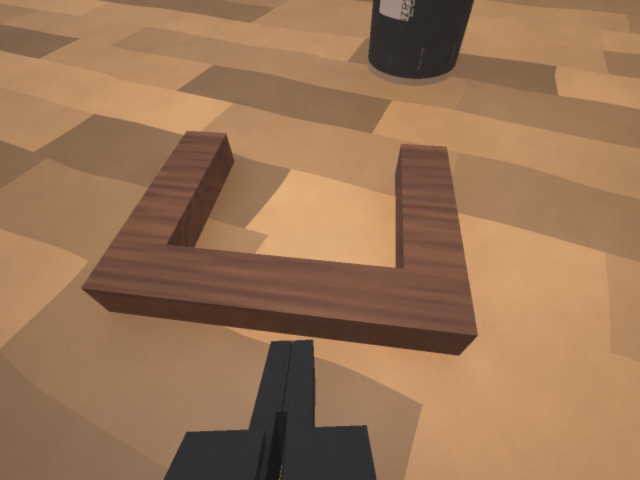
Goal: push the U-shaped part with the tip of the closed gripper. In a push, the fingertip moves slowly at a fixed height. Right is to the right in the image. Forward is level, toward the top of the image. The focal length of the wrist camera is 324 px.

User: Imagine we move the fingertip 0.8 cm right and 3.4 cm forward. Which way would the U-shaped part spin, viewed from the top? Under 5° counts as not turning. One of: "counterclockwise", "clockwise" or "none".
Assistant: counterclockwise

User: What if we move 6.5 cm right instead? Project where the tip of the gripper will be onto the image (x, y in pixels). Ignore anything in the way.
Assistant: [503, 360]

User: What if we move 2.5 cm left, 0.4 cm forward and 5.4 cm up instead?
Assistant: [139, 254]

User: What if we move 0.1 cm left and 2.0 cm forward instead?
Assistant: [293, 305]
